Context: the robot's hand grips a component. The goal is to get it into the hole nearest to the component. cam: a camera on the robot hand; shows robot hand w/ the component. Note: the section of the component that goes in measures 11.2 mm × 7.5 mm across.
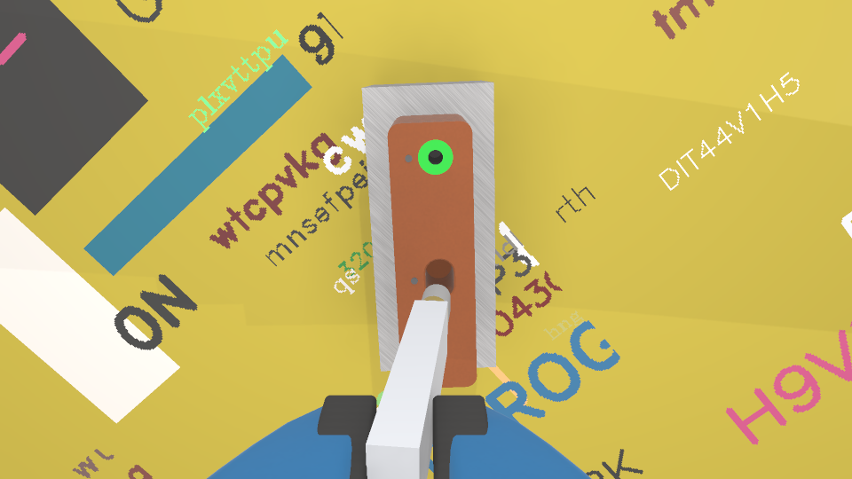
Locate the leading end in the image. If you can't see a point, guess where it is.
(437, 299)
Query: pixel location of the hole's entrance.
(439, 279)
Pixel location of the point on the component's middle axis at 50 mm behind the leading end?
(415, 392)
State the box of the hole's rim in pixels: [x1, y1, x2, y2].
[425, 260, 454, 298]
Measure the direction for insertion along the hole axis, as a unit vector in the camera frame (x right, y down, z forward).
[0.00, -0.28, 0.96]
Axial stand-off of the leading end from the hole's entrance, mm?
10.2 mm
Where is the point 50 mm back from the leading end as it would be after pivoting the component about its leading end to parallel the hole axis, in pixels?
(443, 393)
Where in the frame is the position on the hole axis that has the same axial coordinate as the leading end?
(440, 292)
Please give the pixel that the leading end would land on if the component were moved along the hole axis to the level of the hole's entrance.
(437, 286)
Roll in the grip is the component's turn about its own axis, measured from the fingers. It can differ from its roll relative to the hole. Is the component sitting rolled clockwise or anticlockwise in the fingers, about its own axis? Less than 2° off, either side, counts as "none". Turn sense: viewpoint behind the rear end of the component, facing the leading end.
none
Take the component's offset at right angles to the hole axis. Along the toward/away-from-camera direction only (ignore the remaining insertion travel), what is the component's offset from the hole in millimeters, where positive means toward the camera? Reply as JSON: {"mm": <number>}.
{"mm": -2.1}
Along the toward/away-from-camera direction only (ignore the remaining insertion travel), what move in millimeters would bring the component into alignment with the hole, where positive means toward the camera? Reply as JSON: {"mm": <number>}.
{"mm": 2.1}
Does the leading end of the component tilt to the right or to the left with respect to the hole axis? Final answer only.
right
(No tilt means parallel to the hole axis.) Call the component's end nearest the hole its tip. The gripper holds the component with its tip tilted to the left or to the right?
The tip is tilted to the right.
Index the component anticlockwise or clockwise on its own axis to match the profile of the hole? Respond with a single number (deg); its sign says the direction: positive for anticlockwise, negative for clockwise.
2.3
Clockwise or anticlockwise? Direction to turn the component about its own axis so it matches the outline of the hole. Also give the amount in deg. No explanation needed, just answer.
anticlockwise, 2.3°
